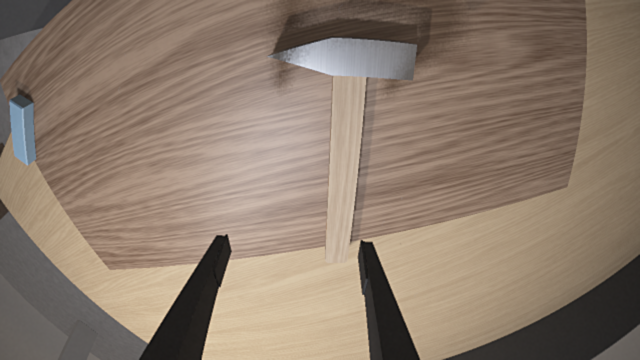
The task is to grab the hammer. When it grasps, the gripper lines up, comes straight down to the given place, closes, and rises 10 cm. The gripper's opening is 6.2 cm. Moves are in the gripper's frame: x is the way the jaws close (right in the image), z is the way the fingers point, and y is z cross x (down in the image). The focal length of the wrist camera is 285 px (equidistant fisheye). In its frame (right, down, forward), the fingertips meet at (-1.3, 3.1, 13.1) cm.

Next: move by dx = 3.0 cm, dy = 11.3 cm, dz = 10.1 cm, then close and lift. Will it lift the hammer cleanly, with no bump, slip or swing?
No
